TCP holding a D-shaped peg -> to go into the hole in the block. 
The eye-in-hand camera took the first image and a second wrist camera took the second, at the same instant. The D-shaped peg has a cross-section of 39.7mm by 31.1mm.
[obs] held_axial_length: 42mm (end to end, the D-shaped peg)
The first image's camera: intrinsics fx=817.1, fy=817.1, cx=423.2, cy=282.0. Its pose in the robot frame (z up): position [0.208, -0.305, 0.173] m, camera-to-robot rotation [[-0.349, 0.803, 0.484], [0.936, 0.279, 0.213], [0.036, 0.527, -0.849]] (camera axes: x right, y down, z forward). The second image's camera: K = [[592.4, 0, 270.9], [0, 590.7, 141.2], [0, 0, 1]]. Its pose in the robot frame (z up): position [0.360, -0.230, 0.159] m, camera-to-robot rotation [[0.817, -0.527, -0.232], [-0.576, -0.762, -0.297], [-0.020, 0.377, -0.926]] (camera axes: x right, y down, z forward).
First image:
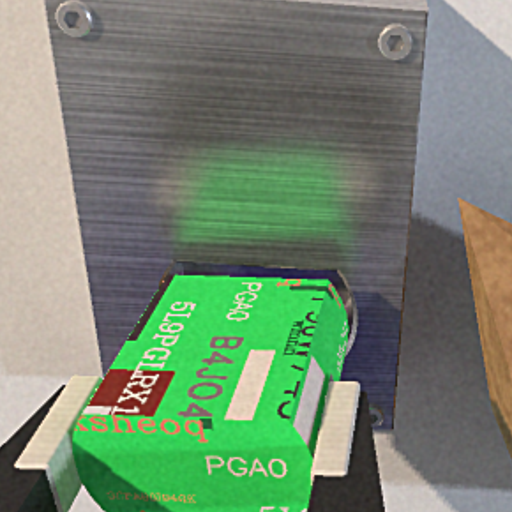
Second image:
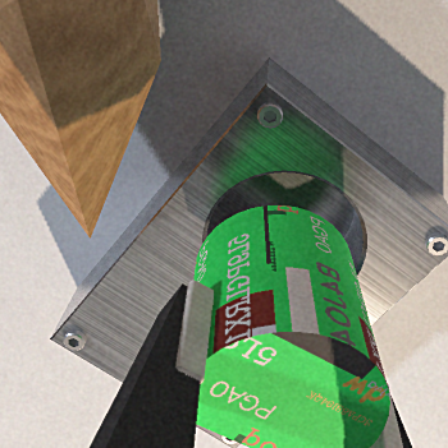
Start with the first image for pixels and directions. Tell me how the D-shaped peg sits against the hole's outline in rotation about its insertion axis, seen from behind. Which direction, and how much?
Counterclockwise, 4 degrees

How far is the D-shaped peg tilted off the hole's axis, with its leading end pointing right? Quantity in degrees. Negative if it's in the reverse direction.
5

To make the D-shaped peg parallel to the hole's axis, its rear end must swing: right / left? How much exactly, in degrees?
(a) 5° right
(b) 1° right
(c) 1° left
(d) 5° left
a
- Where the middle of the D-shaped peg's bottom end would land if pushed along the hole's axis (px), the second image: (274, 254)
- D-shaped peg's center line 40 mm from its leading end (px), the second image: (284, 403)
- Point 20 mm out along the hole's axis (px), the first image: (243, 374)
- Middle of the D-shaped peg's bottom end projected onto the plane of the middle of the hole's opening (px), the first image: (258, 302)
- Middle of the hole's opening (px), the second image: (284, 245)

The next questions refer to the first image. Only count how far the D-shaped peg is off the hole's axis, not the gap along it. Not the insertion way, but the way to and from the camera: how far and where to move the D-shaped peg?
3.8 mm farther from the camera

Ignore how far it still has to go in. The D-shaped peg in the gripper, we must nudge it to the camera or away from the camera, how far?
Away from the camera, 3.8 mm.
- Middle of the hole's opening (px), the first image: (257, 317)
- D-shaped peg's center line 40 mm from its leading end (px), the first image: (198, 461)

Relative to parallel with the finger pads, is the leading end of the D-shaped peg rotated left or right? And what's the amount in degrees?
Right, 1°
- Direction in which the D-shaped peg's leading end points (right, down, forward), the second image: [-0.04, -0.42, 0.91]
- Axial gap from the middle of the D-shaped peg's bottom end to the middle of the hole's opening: 8.3 mm
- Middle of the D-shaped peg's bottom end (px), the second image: (274, 272)
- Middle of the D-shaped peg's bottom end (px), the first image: (252, 324)
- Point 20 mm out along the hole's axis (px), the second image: (284, 291)
